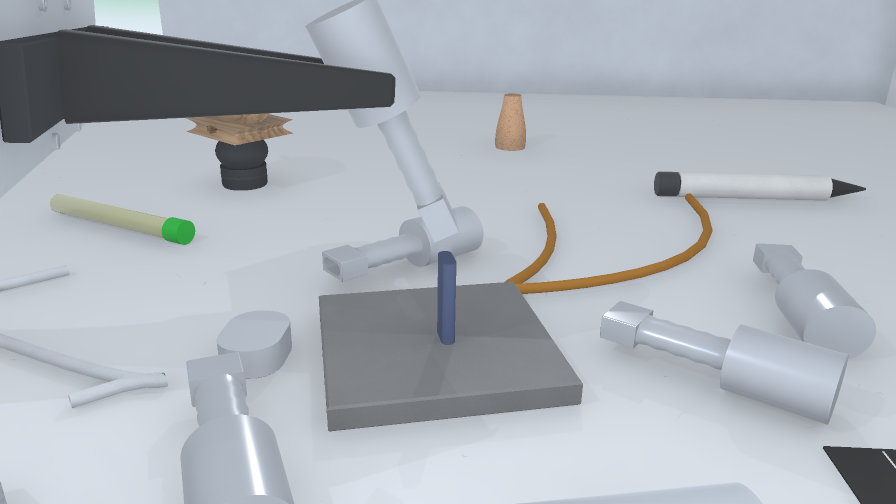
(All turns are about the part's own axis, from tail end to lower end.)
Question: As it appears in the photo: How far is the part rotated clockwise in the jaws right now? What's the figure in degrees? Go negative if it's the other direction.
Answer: 13

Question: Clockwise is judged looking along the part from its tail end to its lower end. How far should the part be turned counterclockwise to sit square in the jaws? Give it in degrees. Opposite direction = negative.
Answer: 13

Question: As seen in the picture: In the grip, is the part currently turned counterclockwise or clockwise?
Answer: Clockwise
